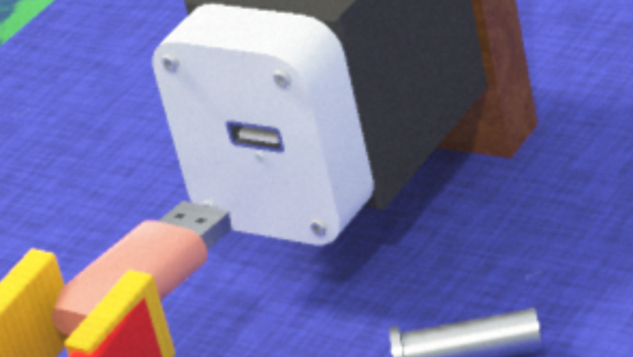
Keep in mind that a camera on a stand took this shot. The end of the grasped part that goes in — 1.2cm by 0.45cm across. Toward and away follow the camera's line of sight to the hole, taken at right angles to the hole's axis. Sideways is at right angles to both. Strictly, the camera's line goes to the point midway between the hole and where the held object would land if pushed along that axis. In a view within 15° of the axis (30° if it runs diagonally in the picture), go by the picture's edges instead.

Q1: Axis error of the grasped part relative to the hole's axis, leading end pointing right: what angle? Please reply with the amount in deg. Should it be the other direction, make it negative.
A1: 6
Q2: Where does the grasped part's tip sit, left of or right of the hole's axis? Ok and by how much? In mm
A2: right, 3.9 mm
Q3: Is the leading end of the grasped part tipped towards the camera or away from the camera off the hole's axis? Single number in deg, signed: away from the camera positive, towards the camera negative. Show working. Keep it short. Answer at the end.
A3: If it were straight, the grasped part would be seen about 51° from end-on
It's seen about 47° from end-on
Its back end leans 51 - 47 = 4° towards the camera, so its leading end points away from the camera
So: 4
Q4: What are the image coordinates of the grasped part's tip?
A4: x=207, y=214
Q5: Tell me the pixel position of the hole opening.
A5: x=255, y=136
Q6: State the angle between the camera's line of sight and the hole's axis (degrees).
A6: 49 deg
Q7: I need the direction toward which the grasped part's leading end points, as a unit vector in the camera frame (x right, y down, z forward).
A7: [0.51, -0.46, 0.72]
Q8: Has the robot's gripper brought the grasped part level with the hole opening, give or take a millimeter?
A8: no
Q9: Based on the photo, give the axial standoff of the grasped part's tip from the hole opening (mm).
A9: 25.0 mm
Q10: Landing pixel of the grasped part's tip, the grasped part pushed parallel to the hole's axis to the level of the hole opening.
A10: x=269, y=148
